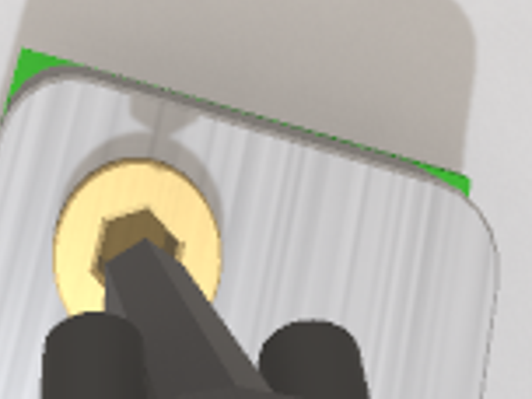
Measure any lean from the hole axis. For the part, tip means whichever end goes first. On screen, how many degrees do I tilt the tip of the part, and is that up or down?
3.2°, up
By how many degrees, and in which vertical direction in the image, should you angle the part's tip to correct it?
3.2° up
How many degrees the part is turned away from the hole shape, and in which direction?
12.7° counterclockwise
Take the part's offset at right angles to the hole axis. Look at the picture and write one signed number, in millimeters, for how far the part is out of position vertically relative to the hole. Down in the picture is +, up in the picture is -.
+0.7 mm
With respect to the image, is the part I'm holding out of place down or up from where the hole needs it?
down
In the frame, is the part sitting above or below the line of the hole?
Below
